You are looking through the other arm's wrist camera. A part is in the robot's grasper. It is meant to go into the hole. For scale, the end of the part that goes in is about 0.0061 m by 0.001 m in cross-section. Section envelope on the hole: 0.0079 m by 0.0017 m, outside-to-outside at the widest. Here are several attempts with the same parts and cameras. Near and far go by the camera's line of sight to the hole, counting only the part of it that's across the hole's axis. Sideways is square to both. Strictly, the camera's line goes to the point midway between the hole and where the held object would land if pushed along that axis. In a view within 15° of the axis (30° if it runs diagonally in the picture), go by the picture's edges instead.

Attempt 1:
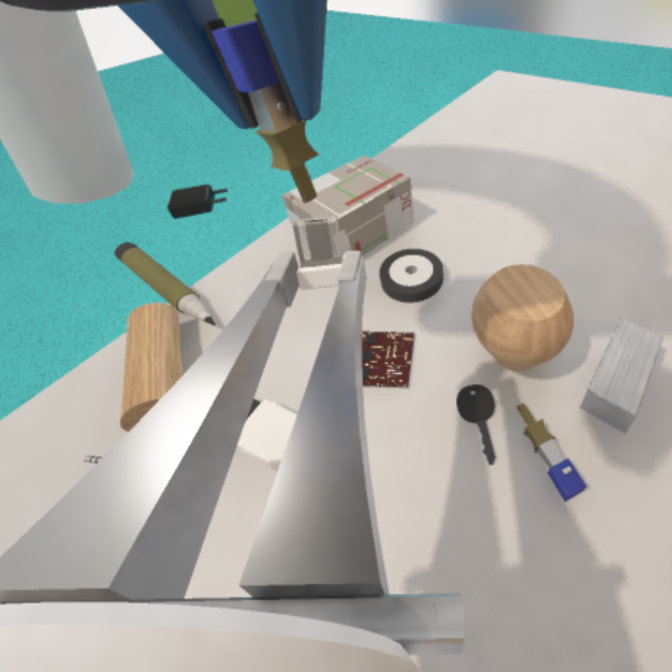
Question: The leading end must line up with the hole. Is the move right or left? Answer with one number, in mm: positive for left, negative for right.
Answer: 0.0
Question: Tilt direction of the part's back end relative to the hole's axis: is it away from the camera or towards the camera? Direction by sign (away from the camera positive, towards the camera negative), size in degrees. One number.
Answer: -12

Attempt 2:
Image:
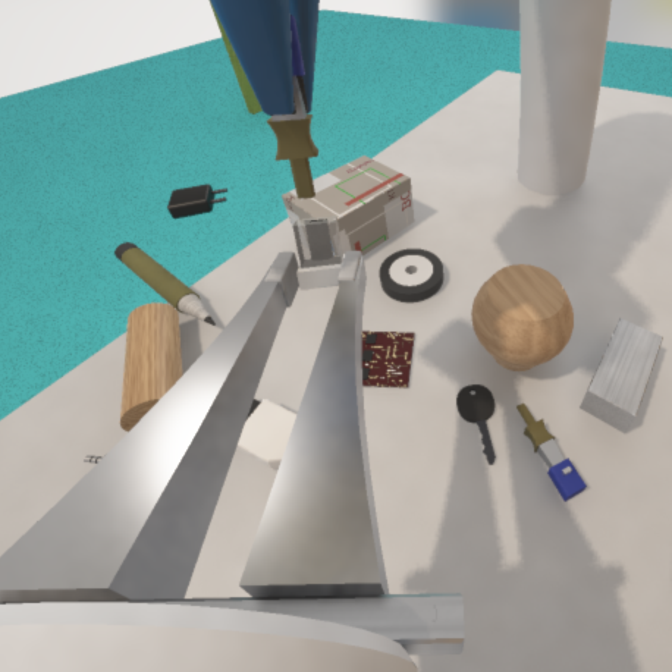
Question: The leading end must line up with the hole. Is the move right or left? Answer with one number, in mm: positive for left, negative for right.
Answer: -1.5
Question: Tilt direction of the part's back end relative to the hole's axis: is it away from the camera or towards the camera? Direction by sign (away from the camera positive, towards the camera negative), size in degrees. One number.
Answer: -5

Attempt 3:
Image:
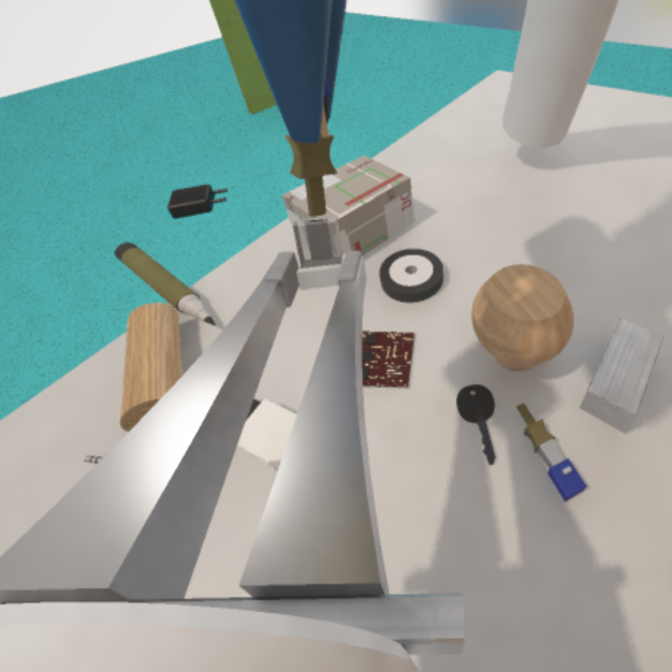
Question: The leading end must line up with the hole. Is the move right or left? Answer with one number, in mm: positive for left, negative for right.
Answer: +1.4
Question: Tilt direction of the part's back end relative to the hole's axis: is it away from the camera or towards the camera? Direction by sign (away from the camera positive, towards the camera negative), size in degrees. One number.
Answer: -5

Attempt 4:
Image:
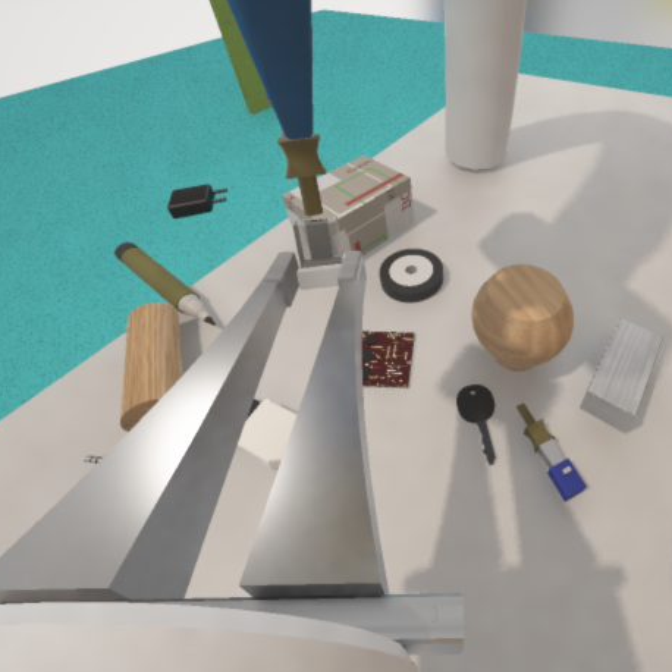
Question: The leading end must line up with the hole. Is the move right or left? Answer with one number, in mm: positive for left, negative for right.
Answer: +0.1
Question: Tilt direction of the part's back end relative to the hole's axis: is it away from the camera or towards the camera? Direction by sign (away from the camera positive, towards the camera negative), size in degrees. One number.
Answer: -3

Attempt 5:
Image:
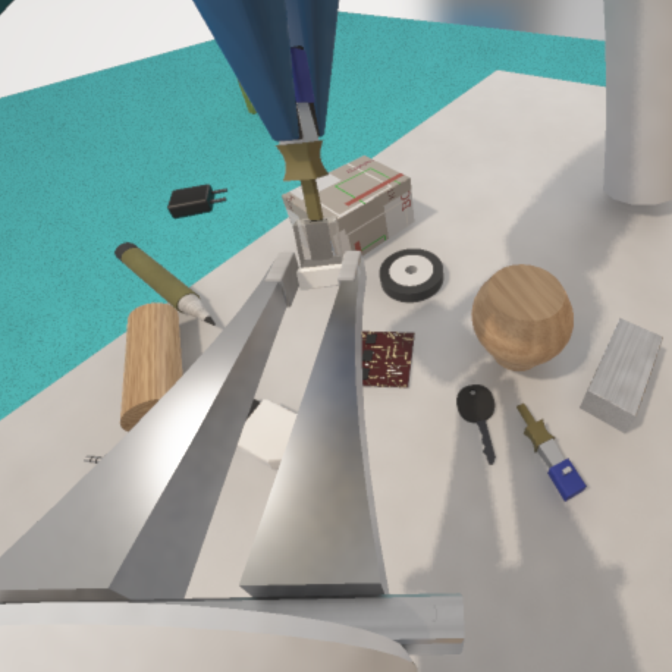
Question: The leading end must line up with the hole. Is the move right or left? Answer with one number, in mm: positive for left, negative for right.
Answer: 0.0
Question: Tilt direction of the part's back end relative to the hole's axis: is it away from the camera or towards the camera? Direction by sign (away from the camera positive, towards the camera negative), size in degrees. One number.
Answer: +4

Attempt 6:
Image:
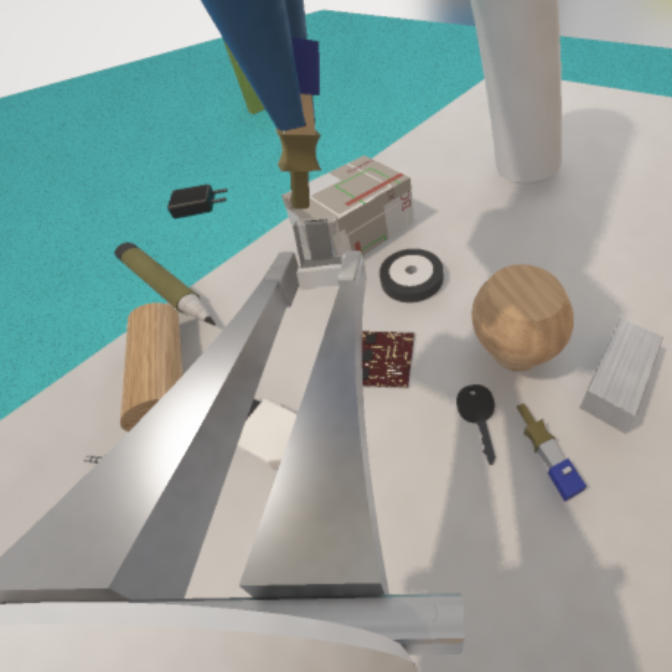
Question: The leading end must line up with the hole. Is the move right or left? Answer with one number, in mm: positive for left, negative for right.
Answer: -4.0
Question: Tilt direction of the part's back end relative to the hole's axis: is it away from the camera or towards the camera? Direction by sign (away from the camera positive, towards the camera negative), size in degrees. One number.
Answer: -6

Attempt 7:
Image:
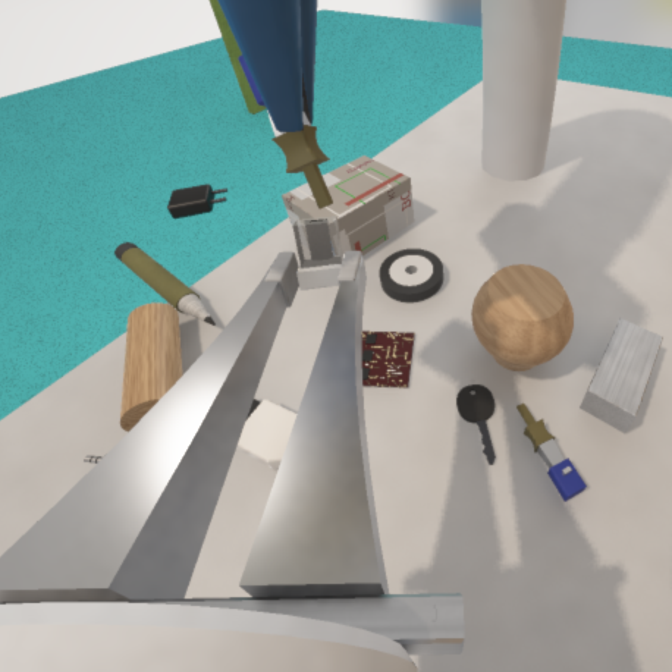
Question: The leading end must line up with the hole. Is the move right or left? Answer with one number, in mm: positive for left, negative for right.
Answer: +4.2
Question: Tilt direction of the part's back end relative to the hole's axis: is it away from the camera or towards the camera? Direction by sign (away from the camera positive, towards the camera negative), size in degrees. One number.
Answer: +18
